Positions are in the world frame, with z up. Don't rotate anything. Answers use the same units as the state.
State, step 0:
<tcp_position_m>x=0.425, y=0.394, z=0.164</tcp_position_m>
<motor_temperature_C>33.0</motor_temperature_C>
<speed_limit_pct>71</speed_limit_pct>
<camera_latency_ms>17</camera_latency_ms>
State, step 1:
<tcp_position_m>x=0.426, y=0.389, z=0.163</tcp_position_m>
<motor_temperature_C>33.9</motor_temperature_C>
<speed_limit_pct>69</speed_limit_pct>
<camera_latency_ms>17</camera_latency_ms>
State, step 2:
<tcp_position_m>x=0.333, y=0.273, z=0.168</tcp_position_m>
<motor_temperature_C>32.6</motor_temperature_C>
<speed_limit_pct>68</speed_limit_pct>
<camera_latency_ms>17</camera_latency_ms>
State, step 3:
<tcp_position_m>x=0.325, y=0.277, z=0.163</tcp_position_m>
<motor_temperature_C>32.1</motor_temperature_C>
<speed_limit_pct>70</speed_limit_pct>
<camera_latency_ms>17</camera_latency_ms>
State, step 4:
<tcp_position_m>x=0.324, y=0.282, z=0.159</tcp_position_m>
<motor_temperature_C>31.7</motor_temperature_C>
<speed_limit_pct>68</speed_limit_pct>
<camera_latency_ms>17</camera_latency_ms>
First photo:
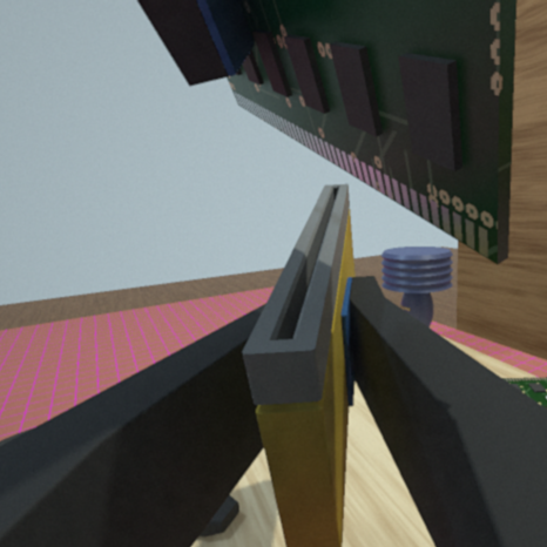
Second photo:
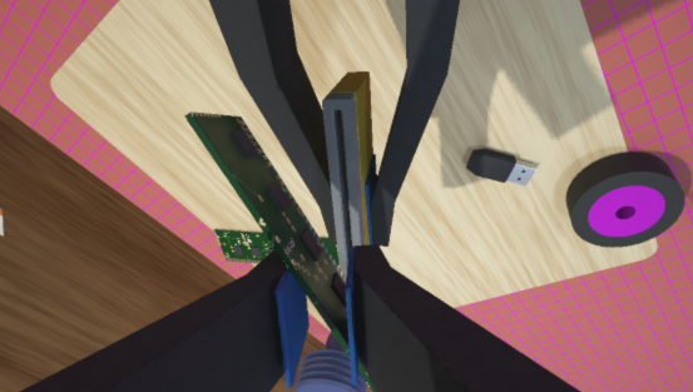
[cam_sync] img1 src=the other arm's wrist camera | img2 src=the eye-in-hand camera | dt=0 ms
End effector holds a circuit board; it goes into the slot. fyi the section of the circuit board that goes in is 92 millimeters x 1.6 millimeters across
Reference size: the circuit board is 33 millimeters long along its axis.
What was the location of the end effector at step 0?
x=0.425, y=0.394, z=0.164

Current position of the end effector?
x=0.324, y=0.282, z=0.159
